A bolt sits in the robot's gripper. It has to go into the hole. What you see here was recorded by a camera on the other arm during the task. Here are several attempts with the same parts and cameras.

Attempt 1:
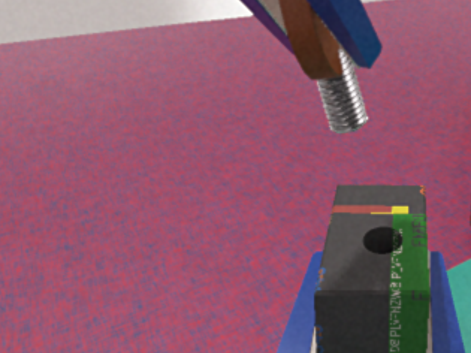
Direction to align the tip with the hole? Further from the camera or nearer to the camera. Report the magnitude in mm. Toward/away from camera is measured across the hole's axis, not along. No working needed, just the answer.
6.7 mm nearer
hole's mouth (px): [382, 239]
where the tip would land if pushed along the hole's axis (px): [350, 220]

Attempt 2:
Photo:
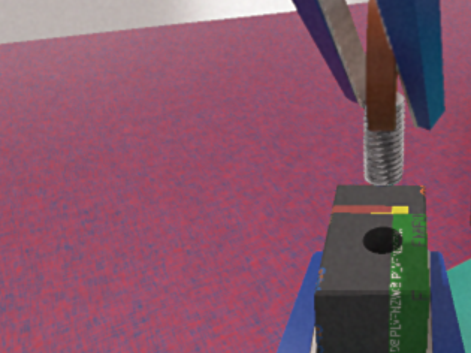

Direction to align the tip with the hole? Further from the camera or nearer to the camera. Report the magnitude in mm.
0.0 mm
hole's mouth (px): [382, 239]
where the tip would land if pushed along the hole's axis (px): [382, 239]

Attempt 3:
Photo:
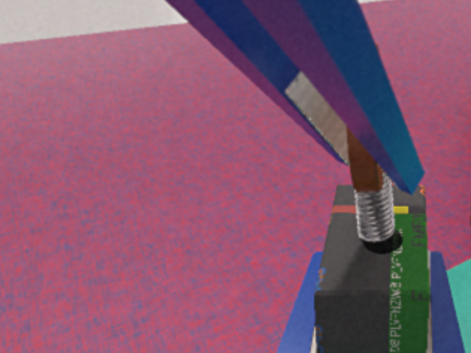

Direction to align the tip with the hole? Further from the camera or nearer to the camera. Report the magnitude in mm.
2.2 mm nearer
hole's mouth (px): [382, 239]
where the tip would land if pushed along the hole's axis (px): [376, 233]

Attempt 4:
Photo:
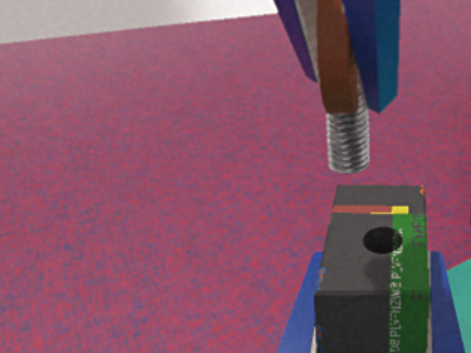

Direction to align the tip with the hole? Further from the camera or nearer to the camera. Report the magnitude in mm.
2.4 mm further
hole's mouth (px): [382, 239]
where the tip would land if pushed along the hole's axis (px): [350, 249]

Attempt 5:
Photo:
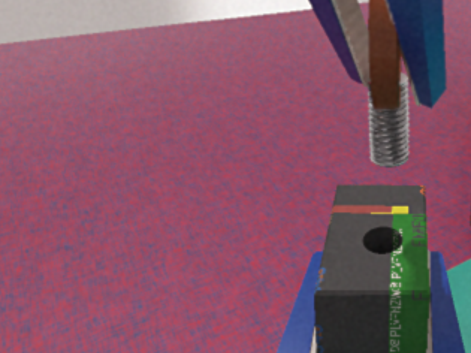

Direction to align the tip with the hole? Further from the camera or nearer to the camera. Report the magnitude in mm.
1.6 mm nearer
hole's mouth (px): [382, 239]
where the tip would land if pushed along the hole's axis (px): [388, 234]

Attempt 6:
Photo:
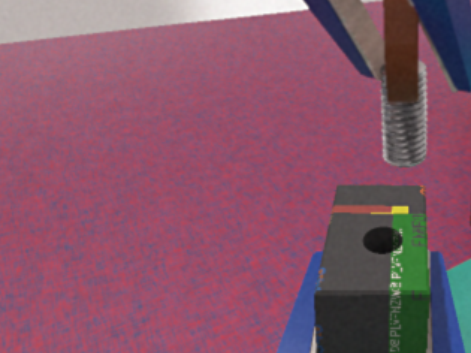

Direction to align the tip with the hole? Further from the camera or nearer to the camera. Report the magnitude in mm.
9.5 mm further
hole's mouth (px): [382, 239]
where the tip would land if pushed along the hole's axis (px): [402, 272]

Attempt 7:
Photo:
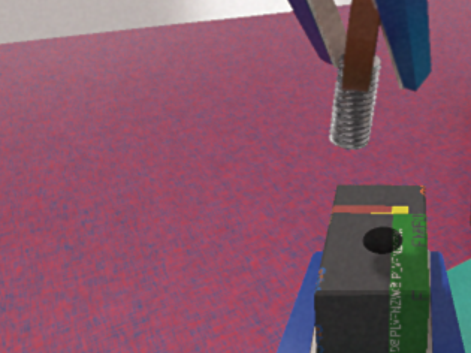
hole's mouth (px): [382, 239]
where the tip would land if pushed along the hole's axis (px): [350, 239]
